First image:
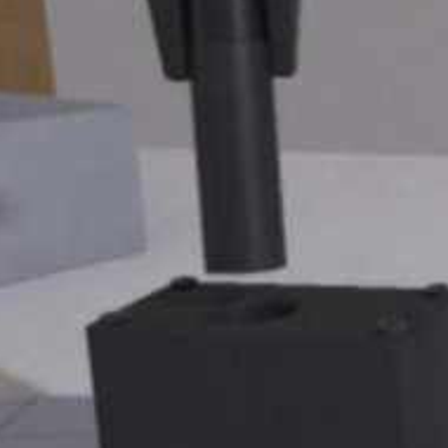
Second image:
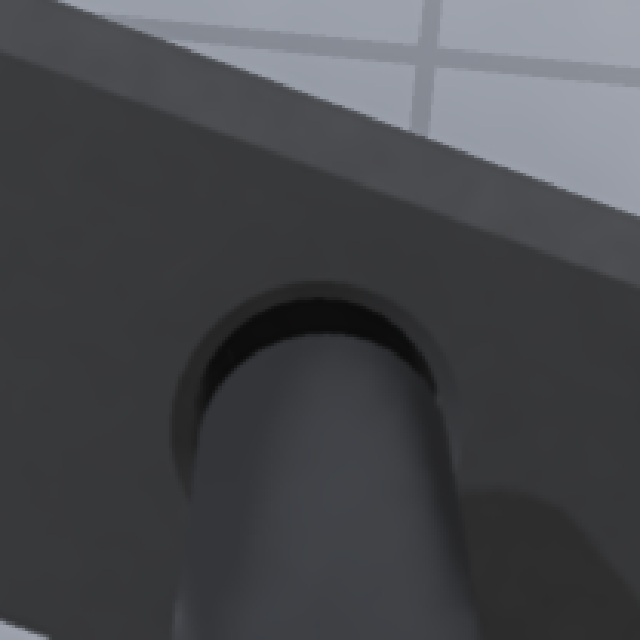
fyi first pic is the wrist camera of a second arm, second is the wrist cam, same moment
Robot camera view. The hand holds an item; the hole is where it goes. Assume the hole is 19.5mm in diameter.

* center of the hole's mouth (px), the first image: (252, 309)
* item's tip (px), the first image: (246, 270)
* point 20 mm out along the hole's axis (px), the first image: (245, 225)
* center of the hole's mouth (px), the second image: (317, 428)
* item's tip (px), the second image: (323, 453)
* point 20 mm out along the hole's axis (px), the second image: (317, 509)
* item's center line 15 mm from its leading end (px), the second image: (325, 551)
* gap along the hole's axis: 9.7 mm
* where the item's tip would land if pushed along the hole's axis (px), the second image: (323, 417)
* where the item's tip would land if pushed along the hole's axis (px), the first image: (250, 310)
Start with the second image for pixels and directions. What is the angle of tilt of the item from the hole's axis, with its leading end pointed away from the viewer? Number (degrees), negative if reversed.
-8
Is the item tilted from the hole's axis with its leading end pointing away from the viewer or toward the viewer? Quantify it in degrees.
8° toward
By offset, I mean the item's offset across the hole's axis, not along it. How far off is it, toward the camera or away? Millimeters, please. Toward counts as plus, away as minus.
+0.8 mm
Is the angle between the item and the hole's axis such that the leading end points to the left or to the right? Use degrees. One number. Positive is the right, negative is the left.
0
